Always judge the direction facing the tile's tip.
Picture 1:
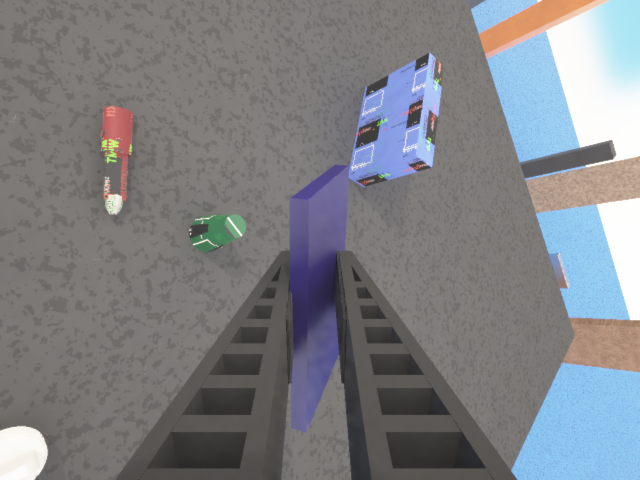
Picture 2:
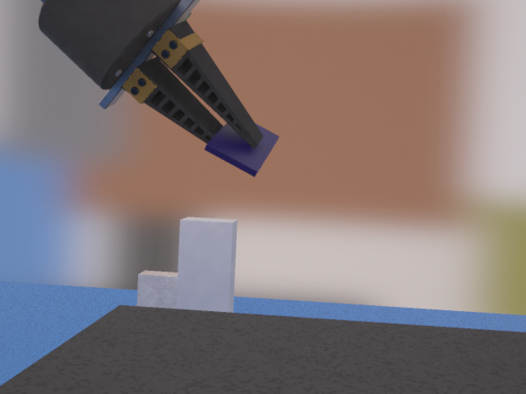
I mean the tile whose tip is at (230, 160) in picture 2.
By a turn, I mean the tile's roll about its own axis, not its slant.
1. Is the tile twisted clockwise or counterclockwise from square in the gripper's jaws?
counterclockwise
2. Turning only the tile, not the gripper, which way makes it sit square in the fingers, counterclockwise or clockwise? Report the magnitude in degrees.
clockwise, 18°
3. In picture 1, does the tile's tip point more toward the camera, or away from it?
away
